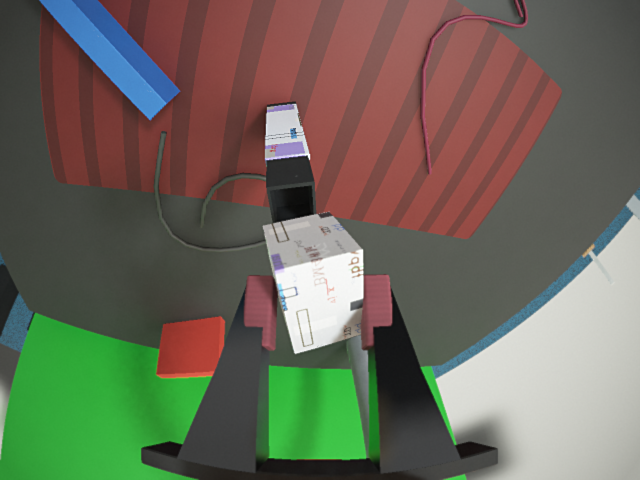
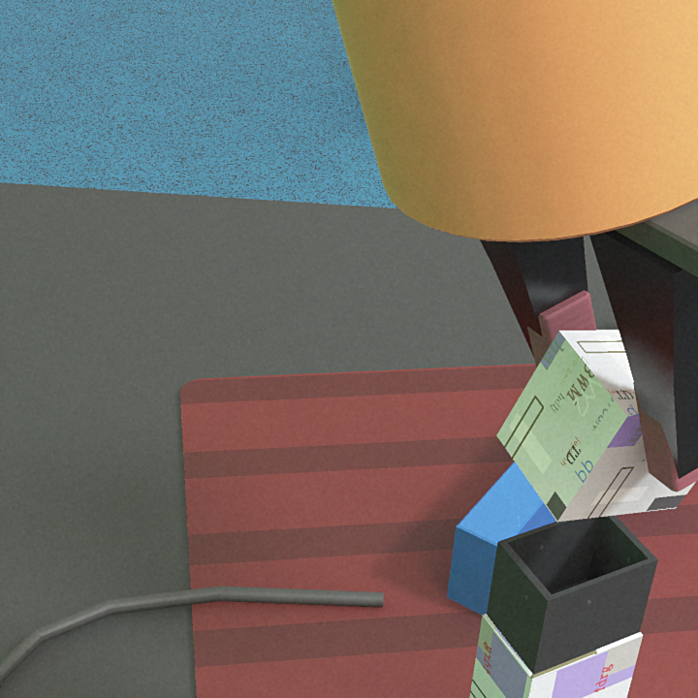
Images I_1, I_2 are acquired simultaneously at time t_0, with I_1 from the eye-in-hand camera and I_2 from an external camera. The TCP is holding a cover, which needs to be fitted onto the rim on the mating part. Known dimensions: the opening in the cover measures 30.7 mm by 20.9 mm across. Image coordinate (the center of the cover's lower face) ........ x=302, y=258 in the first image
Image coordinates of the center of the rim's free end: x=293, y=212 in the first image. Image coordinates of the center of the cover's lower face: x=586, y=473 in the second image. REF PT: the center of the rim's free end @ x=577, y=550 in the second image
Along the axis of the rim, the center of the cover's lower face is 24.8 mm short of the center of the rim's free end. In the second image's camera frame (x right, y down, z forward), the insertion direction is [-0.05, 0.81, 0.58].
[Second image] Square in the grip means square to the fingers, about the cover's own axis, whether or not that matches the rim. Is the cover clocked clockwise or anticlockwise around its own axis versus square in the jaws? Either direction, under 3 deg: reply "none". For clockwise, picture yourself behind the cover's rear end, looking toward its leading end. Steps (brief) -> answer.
Across its leading end, its midline runs from x=556, y=432 to x=618, y=515
Square in the fingers, that would run from x=560, y=432 to x=614, y=515
So it's rolled about 5° anticlockwise
Final answer: anticlockwise
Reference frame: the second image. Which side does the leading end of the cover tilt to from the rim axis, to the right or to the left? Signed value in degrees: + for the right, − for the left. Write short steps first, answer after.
Leading end at x=586, y=473
20 mm back along its center line: x=632, y=404
If it were straight, that would be at x=601, y=398
The difference has a component of 31.1 px to the right
At about 5.04 px/mm, that's 31.1 / 5.04 = 6.2 mm
Its rear end leans asin(6.2 / 20) = 18° that way, so its leading end points to the left
Final answer: -18
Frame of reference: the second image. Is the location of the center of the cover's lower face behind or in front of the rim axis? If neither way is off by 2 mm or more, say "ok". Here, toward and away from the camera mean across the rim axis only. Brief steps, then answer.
The second image: leading end at x=586, y=473, rim at x=577, y=550
The first image: leading end at x=302, y=258, rim at x=293, y=212
Let g be the gap along the axis, d the offset away from the second image's camera, and s the offset to the right in the second image
s ≈ -1.5 mm
In the second image it looks 16.3 mm out along the axis: 0.73 g + 0.68 d = 16.3
In the first image it looks 17.8 mm out along the axis: 0.63 g - 0.53 d - 0.57 s = 17.8
Solving: g = 24.7 mm, d = -2.6 mm
Final answer: in front
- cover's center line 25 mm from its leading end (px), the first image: x=321, y=298
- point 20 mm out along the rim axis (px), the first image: x=297, y=244
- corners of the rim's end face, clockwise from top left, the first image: x=266, y=187, x=314, y=181, x=317, y=234, x=275, y=239
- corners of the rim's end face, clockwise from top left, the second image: x=497, y=541, x=605, y=504, x=658, y=559, x=547, y=601
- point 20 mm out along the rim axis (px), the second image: x=591, y=483
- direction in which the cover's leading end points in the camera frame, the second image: [-0.36, 0.75, 0.56]
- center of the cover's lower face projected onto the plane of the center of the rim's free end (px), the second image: x=569, y=557
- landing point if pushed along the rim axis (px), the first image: x=296, y=217
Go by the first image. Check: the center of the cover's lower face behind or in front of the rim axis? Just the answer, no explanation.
behind
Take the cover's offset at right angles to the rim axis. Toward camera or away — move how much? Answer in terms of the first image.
2.9 mm toward the camera.
